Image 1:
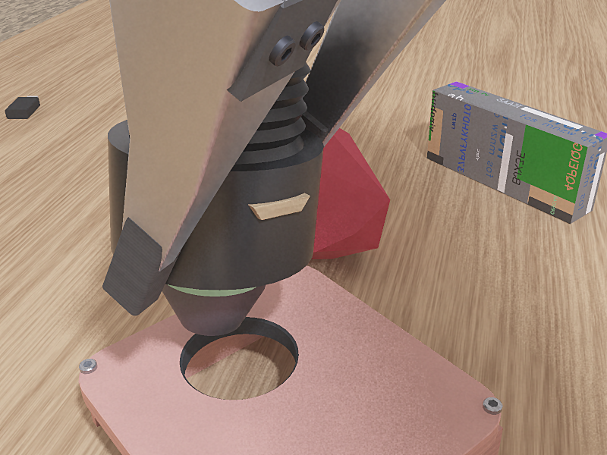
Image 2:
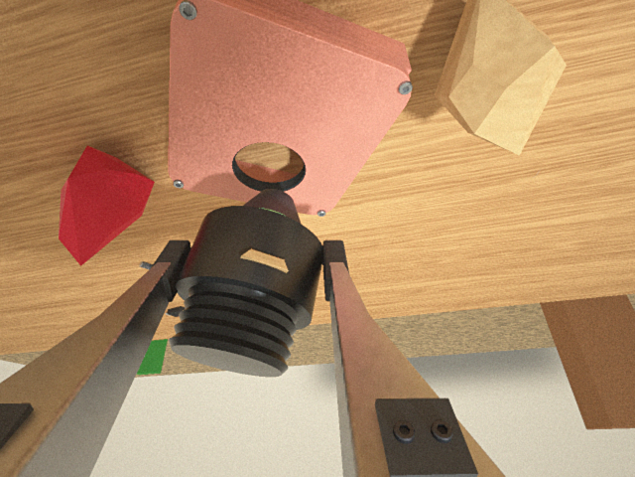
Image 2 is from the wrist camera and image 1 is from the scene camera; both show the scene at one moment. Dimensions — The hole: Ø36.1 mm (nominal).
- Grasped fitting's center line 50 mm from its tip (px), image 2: [249, 291]
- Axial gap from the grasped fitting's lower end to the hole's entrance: 14.7 mm
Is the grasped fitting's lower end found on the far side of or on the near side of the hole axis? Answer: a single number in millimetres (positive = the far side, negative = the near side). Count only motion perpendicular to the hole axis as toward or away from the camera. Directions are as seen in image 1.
1.5
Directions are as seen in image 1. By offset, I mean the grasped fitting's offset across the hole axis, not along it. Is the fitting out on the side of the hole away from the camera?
Yes
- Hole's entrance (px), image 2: [269, 169]
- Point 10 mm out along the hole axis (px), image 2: [268, 185]
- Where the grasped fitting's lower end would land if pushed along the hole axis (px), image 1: [215, 355]
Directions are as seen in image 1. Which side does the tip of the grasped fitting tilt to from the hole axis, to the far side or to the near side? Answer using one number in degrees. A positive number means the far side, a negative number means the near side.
-9
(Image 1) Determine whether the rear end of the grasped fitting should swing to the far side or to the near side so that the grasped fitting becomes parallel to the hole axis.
Near side
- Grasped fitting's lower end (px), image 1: [211, 319]
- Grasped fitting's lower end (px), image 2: [276, 200]
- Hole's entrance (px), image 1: [239, 355]
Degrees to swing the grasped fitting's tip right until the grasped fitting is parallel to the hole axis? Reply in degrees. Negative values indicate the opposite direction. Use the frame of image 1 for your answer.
8
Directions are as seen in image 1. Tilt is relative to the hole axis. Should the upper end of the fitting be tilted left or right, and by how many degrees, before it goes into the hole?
Left, 8 degrees
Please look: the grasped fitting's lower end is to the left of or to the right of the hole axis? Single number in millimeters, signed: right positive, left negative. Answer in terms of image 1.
-7.4
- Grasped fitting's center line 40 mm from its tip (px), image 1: [215, 197]
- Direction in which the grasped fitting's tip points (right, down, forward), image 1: [-0.08, 0.92, 0.39]
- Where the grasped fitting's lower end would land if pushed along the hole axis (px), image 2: [277, 178]
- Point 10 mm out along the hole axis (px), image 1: [237, 331]
